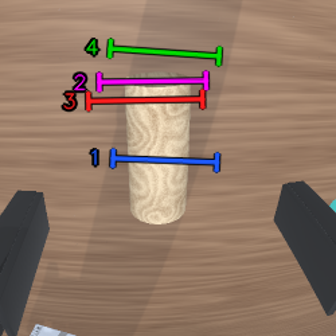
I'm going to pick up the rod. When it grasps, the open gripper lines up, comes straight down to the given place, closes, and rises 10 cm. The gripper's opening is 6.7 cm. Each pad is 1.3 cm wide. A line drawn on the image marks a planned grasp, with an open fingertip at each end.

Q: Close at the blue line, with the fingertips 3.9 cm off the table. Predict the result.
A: It slips out as the fingers close.
